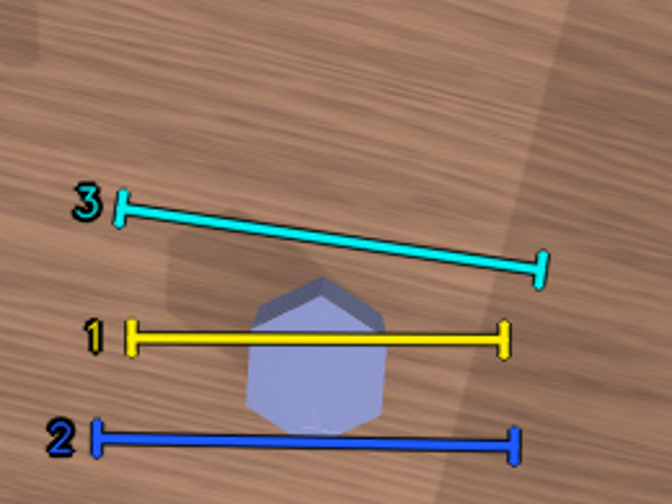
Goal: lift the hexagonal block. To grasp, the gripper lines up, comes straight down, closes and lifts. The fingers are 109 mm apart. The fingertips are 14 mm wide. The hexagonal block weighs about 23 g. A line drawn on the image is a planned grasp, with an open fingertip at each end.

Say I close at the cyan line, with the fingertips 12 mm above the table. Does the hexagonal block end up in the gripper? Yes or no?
No
